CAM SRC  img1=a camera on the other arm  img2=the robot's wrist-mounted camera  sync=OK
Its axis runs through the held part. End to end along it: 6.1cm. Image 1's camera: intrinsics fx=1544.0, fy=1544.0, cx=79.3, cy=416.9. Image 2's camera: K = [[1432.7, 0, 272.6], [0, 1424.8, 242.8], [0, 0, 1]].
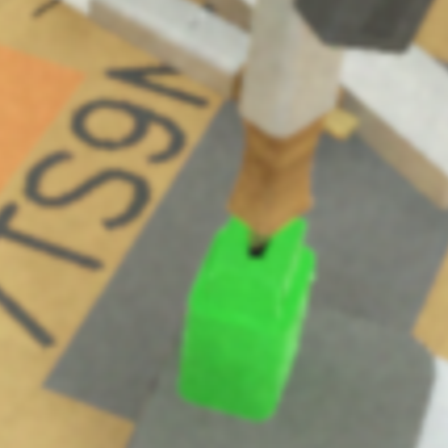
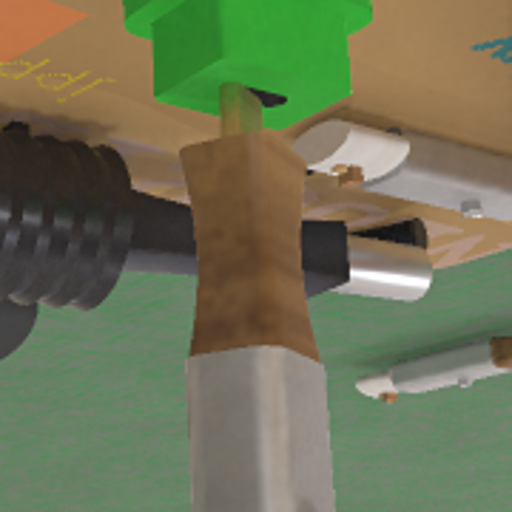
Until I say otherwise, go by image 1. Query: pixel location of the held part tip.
(263, 235)
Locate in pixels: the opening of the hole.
(259, 244)
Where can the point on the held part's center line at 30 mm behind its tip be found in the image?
(301, 28)
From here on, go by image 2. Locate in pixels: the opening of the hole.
(253, 96)
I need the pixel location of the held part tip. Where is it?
(240, 93)
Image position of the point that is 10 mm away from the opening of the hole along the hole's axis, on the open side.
(262, 227)
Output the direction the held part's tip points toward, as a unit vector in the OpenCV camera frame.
[-0.06, -0.95, 0.29]
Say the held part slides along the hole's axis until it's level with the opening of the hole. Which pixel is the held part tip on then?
(240, 91)
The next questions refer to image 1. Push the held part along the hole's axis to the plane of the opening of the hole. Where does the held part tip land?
(263, 236)
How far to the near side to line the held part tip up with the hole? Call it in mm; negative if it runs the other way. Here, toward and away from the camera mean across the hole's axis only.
1.3
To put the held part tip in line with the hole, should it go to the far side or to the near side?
near side
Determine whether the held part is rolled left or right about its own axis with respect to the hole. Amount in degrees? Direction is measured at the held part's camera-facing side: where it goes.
left, 28 degrees
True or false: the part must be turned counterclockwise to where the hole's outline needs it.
True
